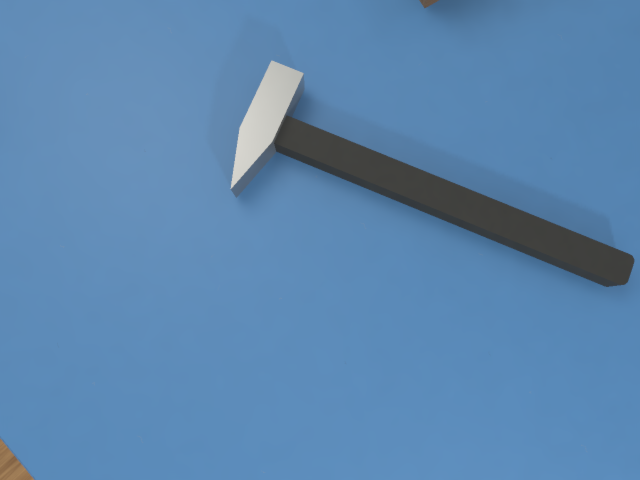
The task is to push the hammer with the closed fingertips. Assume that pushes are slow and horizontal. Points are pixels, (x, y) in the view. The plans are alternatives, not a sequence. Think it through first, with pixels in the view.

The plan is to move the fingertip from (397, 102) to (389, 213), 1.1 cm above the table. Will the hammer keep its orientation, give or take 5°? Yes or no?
Center of mass: (293, 133)
Looking along the push, its line passes 6.6 cm left of the center of mass.
Pushing on the left turns it clockwise.
Answer: No

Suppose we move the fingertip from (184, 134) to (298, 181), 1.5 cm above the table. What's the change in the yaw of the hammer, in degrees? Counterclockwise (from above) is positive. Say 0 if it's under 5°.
Center of mass: (293, 133)
Looking along the push, its line passes 2.9 cm right of the center of mass.
Pushing on the right turns it counterclockwise.
Answer: 46
